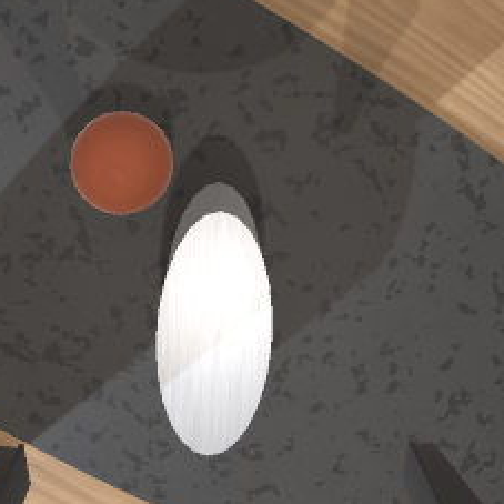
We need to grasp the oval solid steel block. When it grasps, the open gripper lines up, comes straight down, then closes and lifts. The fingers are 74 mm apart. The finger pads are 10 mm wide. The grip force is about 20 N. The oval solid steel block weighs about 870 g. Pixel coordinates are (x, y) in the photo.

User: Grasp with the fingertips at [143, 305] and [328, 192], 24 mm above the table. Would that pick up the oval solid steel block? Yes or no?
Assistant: No
